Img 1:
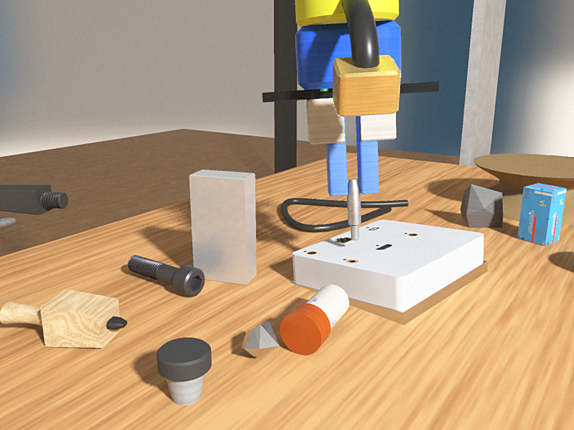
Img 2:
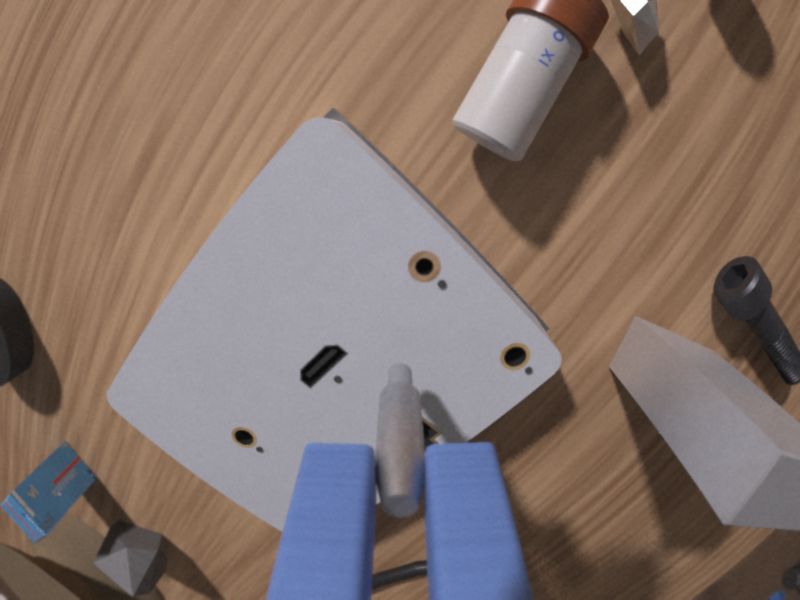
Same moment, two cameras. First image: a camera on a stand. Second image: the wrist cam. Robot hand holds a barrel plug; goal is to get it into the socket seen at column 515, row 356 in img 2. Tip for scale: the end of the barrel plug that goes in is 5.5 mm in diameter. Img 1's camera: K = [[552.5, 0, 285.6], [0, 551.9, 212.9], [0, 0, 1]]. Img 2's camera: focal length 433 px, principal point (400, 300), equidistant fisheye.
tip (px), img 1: (355, 239)
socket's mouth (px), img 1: (311, 253)
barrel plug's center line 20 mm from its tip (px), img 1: (354, 210)
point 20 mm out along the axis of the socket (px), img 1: (310, 223)
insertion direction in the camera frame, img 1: [0.06, 0.97, 0.22]
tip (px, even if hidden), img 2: (400, 371)
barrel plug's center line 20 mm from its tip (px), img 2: (400, 425)
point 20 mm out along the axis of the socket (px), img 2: (536, 401)
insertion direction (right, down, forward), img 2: [0.00, -0.37, 0.93]
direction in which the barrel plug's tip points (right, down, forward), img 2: [0.00, -0.37, 0.93]
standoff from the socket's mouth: 7.4 mm
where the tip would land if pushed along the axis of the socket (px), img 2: (400, 356)
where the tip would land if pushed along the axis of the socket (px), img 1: (355, 250)
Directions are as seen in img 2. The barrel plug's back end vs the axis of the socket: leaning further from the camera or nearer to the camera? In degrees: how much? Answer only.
0°
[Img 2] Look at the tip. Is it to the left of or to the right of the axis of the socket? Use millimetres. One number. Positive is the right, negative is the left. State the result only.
-27.9
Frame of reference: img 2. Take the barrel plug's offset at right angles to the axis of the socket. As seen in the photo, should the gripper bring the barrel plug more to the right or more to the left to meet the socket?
It should bring it more to the right.
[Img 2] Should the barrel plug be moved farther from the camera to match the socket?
Yes
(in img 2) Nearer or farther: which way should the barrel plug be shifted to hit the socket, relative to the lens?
Farther
